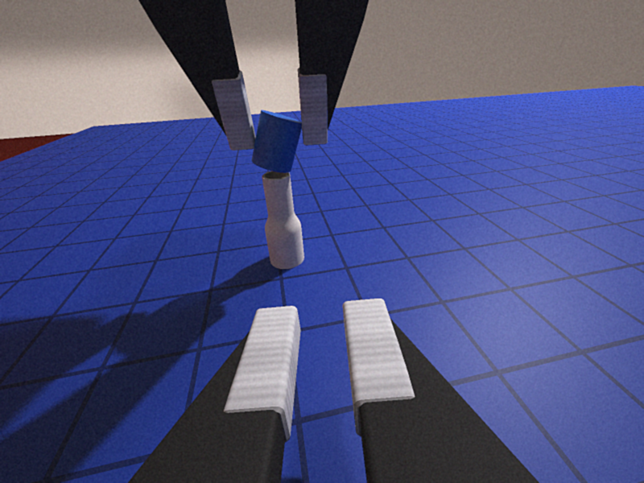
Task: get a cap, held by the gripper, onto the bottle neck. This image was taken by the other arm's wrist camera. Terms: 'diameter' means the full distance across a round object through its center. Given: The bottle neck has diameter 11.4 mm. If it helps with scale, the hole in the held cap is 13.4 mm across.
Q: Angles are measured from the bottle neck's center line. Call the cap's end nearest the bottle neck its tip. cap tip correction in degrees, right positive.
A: 20
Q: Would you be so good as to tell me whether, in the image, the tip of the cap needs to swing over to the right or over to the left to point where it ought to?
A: It needs to swing 20° over to the right.
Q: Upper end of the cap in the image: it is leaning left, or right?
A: right
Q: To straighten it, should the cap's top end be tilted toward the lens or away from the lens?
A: Toward the lens, 3 degrees.
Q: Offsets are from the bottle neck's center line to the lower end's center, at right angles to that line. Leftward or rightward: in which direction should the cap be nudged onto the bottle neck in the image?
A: Rightward
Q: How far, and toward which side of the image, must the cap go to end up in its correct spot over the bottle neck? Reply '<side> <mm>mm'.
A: right 1mm
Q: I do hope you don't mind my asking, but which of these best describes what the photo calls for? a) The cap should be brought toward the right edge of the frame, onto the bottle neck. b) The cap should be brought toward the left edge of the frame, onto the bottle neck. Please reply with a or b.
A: a
